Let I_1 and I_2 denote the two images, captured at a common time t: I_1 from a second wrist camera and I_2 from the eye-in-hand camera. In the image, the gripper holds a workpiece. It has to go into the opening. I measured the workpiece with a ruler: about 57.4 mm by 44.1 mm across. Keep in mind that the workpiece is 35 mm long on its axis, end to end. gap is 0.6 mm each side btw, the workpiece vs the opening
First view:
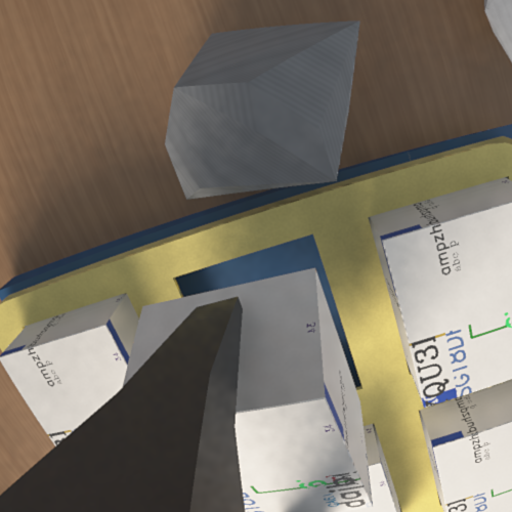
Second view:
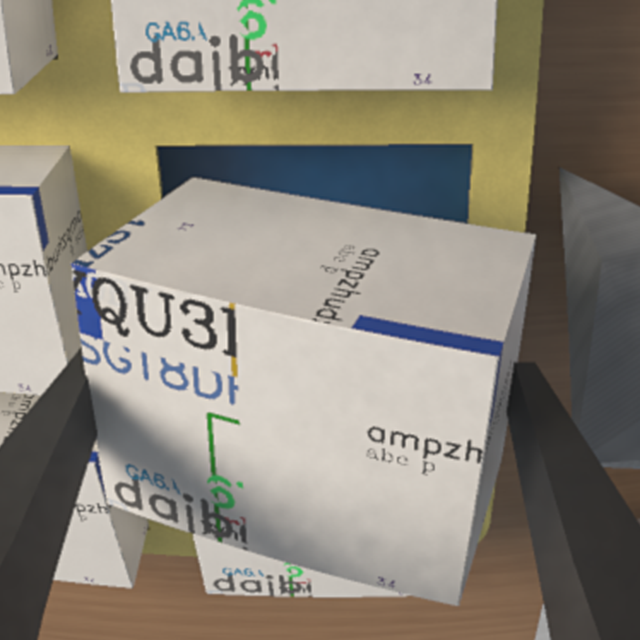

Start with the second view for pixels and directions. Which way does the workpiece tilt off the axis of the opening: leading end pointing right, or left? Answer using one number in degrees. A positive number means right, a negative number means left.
18
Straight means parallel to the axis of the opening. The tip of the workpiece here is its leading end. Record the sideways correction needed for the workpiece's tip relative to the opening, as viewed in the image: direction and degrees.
Left, 18°
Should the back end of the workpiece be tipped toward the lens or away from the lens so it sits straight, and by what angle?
Away from the lens, 4°
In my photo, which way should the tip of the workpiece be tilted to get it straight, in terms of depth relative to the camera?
Toward the camera
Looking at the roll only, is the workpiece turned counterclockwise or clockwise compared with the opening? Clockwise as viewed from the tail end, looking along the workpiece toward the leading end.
Clockwise
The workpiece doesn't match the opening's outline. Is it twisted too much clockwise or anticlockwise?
clockwise
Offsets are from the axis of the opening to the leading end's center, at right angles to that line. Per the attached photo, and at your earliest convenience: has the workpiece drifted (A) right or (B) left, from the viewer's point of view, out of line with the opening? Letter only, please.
A
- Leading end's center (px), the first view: (262,360)
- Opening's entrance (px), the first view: (272,337)
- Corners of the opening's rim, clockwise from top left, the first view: (172,277), (313,233), (362,388), (240,420)
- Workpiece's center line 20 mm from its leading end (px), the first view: (261,422)
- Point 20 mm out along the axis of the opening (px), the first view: (270,372)
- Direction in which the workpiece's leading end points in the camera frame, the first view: [-0.04, -0.66, 0.75]
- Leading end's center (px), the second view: (349,324)
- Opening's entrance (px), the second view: (316,252)
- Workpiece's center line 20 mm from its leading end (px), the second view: (307,389)
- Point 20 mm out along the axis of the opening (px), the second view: (311,311)
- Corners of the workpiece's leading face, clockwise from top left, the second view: (193,177), (535,234), (501,459), (204,390)
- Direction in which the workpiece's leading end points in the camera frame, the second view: [0.28, -0.29, 0.91]
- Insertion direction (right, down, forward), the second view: [-0.03, -0.39, 0.92]
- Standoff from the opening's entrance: 23.6 mm
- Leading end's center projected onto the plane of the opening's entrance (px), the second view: (350,253)
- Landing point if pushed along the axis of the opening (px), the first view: (266,320)
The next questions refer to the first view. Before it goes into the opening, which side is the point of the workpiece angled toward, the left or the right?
It's angled toward the left.
